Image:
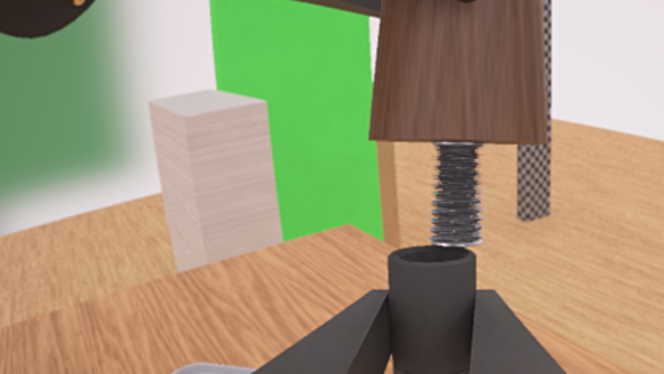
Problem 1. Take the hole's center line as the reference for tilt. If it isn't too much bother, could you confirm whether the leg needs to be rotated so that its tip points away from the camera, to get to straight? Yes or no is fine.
Yes

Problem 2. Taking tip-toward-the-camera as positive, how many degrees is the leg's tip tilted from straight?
3 degrees

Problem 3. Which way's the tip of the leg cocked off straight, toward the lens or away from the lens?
Toward

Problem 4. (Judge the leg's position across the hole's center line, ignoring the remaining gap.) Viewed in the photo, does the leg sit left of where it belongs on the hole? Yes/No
No

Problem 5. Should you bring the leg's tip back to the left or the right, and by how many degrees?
The right, 2°

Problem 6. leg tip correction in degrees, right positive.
2

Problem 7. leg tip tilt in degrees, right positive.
-2

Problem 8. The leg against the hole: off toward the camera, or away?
away

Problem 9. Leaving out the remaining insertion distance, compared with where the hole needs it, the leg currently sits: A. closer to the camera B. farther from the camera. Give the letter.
B
